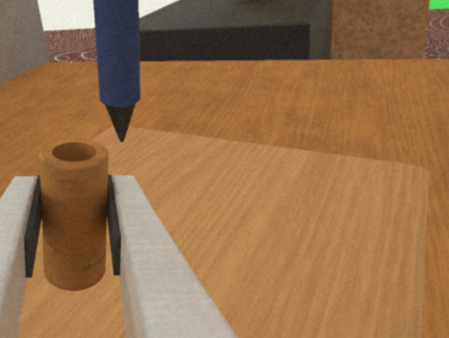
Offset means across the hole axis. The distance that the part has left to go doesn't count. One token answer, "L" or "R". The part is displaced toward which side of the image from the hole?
R

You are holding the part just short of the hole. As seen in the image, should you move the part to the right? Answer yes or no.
No

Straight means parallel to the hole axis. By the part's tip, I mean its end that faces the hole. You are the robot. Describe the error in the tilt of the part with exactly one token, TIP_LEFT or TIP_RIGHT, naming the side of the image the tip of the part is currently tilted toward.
TIP_RIGHT

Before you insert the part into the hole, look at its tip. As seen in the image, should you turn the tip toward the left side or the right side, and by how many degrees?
The left side, 4.4 degrees

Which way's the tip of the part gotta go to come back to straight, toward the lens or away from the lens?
Toward
